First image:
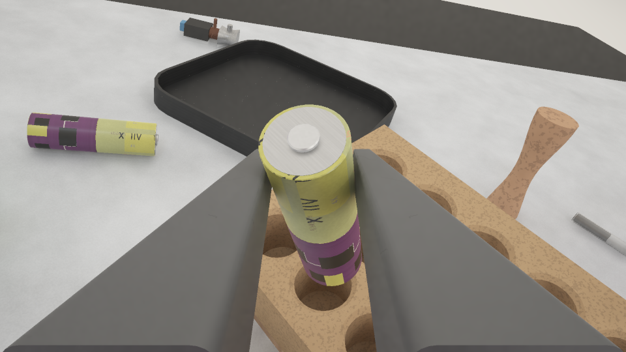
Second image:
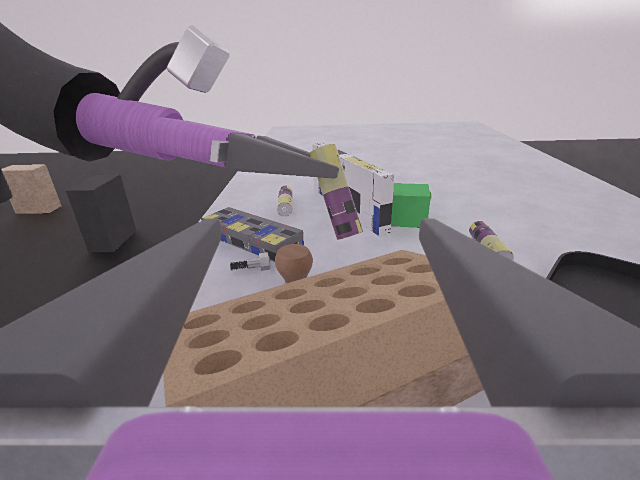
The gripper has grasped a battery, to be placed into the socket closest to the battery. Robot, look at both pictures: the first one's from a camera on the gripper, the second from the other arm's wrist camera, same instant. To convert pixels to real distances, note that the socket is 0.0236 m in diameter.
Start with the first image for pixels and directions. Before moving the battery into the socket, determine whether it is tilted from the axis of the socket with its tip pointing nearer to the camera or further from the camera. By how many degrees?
11° further
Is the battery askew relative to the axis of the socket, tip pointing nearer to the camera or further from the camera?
Further
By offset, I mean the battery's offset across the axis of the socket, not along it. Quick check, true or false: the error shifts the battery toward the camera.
True
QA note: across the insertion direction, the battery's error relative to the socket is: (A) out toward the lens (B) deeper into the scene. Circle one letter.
A
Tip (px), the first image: x=331, y=257
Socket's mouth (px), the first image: x=323, y=281
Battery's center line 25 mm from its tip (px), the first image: x=324, y=226
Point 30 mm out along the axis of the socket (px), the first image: x=324, y=239
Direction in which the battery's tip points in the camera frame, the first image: [0.12, 0.52, 0.84]
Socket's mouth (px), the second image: x=364, y=269
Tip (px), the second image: x=350, y=236
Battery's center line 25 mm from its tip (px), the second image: x=340, y=205
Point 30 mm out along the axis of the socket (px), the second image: x=358, y=232
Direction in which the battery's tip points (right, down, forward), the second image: [0.30, 0.95, 0.03]
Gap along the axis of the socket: 28.7 mm
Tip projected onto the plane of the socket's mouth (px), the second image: x=355, y=271
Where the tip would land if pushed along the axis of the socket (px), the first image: x=329, y=296
